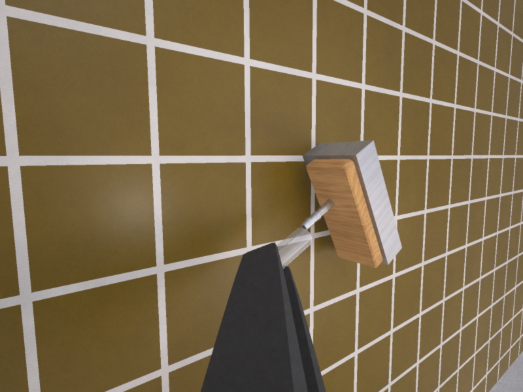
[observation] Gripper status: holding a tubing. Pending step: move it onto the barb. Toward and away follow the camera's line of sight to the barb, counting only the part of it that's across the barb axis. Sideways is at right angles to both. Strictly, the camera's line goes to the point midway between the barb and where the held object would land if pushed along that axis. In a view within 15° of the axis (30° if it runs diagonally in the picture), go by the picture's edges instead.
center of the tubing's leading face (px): (304, 236)
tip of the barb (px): (303, 227)
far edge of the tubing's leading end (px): (299, 240)
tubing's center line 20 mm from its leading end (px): (282, 254)
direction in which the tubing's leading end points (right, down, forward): [0.67, -0.42, 0.62]
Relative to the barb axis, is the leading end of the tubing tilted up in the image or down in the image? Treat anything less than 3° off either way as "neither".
neither
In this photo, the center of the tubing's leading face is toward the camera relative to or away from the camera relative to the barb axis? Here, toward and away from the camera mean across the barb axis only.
toward
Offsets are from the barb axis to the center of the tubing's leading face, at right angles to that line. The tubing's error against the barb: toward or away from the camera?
Toward
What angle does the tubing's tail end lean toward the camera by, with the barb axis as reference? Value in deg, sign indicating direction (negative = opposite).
10
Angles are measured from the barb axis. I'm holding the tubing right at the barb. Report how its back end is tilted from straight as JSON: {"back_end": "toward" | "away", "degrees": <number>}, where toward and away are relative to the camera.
{"back_end": "toward", "degrees": 10}
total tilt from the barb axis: 10°
